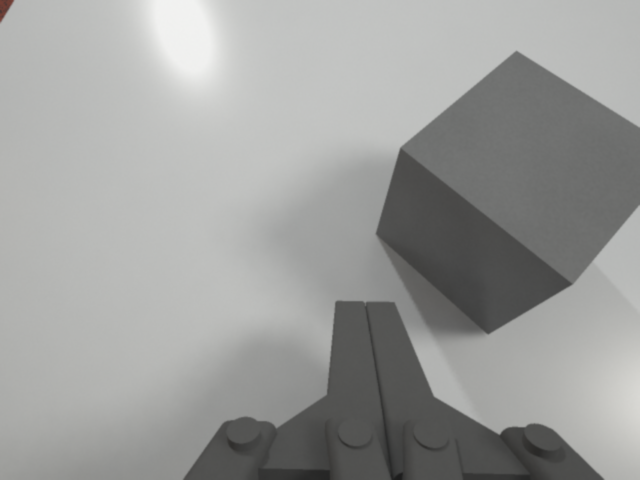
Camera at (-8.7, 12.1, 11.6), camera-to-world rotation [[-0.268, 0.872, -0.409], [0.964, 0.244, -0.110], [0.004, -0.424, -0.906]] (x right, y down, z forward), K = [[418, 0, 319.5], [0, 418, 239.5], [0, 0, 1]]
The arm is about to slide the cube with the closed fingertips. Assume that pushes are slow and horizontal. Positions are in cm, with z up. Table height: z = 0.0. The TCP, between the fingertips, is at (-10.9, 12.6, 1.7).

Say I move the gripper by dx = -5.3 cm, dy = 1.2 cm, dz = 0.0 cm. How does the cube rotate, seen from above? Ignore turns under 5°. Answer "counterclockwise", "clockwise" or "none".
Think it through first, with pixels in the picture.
The push goes from (362, 340) to (447, 170).
In the picture, it goes mostly up.
The center of mass is at (501, 201). Projected to the push's height, it's at (494, 210).
The push's line passes left of the center of mass.
Pushing up, left of the center of mass, turns it clockwise.
Answer: clockwise

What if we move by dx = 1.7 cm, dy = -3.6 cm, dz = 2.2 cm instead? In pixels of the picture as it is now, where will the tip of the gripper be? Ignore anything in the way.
(160, 350)

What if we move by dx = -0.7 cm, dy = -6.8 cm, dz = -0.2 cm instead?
(116, 248)

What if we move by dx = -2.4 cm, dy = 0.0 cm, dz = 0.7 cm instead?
(387, 239)

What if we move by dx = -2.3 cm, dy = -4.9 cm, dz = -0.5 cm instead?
(212, 217)
